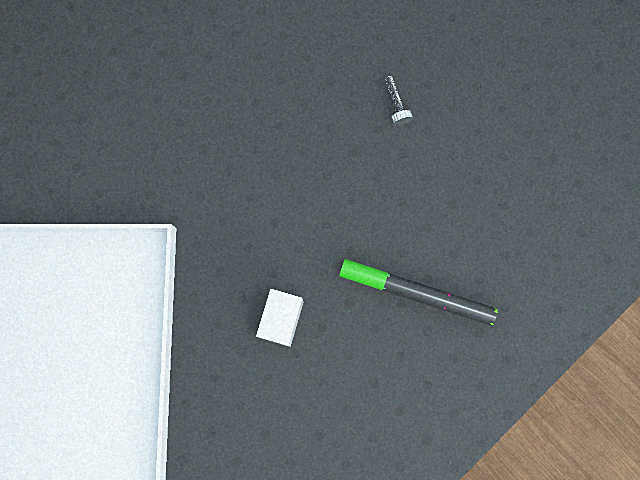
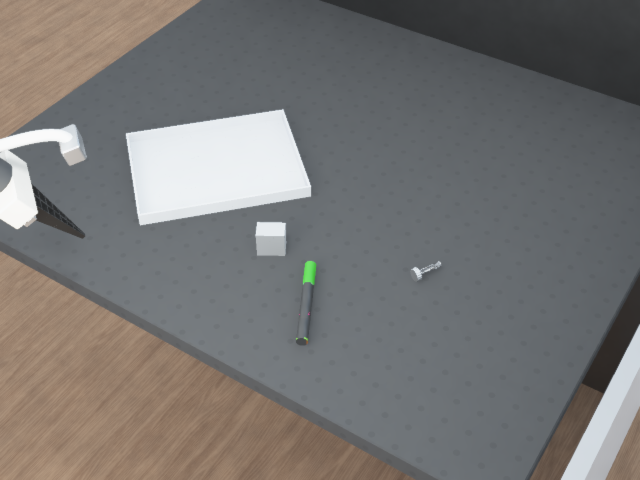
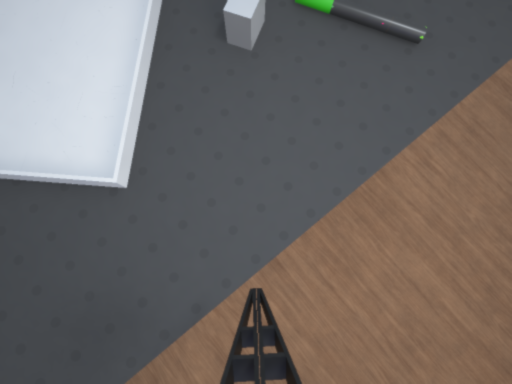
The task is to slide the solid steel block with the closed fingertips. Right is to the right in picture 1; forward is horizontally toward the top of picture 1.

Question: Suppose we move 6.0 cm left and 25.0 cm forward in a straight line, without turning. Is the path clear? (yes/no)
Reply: yes
